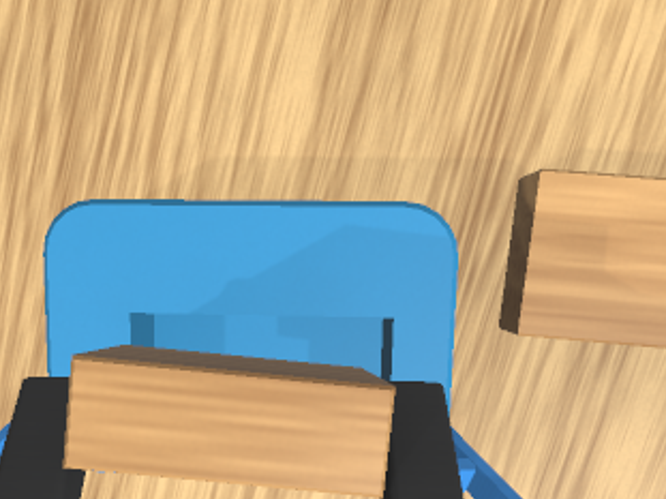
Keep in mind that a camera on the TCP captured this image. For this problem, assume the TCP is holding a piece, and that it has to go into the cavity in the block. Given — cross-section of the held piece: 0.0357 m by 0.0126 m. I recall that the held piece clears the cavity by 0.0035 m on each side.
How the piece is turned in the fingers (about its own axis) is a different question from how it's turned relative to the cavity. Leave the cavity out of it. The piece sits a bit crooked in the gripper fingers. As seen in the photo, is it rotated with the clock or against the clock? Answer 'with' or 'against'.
with
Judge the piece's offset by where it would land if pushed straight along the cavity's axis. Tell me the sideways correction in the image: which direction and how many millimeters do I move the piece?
Right, 2.4 mm
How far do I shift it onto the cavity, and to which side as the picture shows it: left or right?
2.4 mm to the right
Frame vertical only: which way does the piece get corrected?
Toward the top
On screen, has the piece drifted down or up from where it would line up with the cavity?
Down
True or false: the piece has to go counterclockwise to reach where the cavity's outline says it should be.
True.
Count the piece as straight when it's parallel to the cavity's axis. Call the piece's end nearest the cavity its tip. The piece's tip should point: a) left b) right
b
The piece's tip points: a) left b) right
a
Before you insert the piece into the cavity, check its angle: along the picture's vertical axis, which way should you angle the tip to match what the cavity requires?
Up
